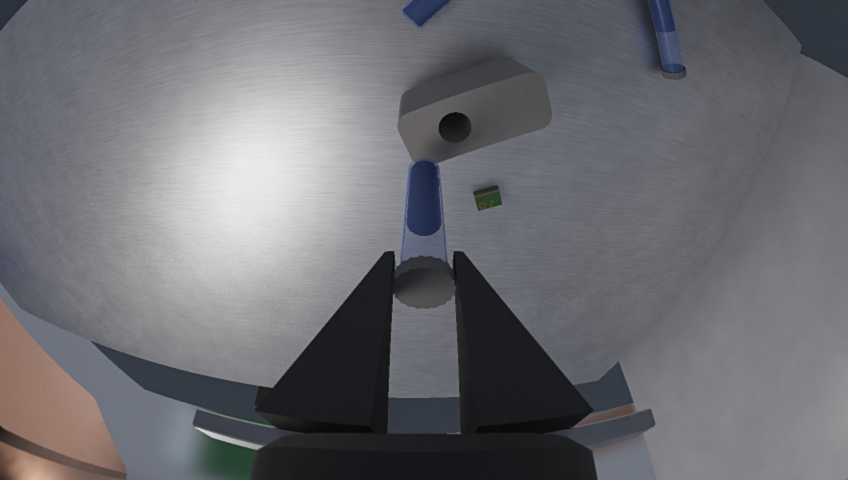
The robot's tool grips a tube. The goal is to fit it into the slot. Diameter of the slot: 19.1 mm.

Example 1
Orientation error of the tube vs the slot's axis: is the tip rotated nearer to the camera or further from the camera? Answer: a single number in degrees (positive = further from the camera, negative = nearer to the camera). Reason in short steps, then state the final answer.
Tip at [423, 171]
50 mm back along its center line: [423, 225]
If it were straight, that would be at [428, 226]
The difference has a component of 1.5 px nearer to the camera
At about 1.78 px/mm, that's 1.5 / 1.78 = 0.8 mm
Its rear end leans asin(0.8 / 50) = 1° that way, so its tip points further from the camera
So: +1
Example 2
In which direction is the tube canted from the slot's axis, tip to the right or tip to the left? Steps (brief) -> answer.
Tip at [423, 171]
50 mm back along its center line: [423, 225]
If it were straight, that would be at [428, 226]
The difference has a component of 3.9 px to the left
At about 2.26 px/mm, that's 3.9 / 2.26 = 1.7 mm
Its rear end leans asin(1.7 / 50) = 2° that way, so its tip points to the right
So: Right
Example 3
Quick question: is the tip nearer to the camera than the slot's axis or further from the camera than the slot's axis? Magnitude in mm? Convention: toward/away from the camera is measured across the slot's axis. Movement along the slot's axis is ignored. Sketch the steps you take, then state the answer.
Tip at [423, 171], slot at [455, 127]
Gap along the axis ≈ 10.8 mm
Pushed straight in, it lands at [423, 162]
Its miss has a component of 28.6 px further from the camera
Scale that way ≈ 1.55 px/mm
Offset = 28.6 / 1.55 = 18.5 mm
So: Further, 18.5 mm
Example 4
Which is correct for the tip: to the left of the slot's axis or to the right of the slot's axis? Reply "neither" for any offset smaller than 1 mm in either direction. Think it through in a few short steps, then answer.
Tip at [423, 171], slot at [455, 127]
Gap along the axis ≈ 10.8 mm
Pushed straight in, it lands at [423, 162]
Its miss has a component of 37.8 px to the left
Scale that way ≈ 1.72 px/mm
Offset = 37.8 / 1.72 = 22.0 mm
So: Left
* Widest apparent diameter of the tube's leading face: 29 px
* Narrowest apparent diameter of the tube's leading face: 25 px
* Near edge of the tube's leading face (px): [421, 158]
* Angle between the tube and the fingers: 0 deg
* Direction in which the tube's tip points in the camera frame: [0.00, -0.65, 0.76]
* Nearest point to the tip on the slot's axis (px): [457, 134]
